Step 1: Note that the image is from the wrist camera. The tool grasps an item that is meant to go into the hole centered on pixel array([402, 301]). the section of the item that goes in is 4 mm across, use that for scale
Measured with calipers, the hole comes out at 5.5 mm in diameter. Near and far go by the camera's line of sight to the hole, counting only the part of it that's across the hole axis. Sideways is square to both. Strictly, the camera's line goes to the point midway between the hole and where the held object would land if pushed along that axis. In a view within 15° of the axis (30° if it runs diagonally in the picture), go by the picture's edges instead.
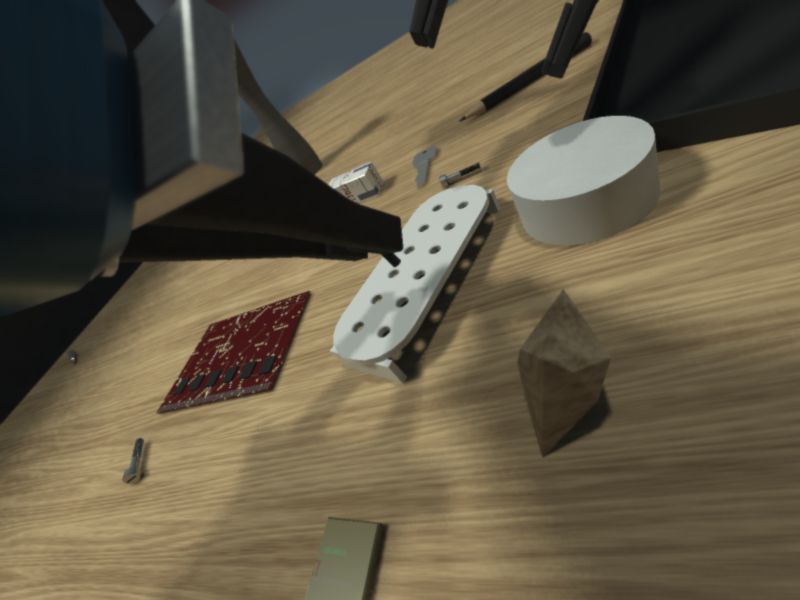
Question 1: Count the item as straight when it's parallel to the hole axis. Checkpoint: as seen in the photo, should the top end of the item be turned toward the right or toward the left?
right

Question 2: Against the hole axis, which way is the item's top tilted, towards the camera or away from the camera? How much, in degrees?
Can't tell exactly from this view: probably between 8° towards and 22° away. A closer look or another angle would help.

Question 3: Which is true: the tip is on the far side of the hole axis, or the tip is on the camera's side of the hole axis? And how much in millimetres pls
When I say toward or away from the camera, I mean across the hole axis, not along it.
Camera's side, 2.7 mm

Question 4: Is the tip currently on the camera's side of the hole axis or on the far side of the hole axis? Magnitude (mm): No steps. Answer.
Camera's side, 2.7 mm

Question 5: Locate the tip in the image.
[397, 263]

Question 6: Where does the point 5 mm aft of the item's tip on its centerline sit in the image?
[388, 255]

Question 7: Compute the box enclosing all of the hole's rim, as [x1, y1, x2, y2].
[396, 296, 408, 306]

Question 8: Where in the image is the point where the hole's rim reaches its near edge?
[404, 304]

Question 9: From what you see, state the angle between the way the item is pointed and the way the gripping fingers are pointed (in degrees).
39°

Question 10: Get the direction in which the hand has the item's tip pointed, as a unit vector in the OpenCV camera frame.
[0.62, 0.59, 0.52]

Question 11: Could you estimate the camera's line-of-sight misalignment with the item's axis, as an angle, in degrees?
62°

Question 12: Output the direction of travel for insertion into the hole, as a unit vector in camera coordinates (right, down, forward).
[0.49, 0.66, 0.58]

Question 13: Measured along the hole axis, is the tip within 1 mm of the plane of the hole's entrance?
No

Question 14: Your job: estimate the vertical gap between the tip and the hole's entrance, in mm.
17.8 mm

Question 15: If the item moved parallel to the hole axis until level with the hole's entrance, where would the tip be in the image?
[418, 294]

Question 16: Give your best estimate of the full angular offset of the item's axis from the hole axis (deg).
9°
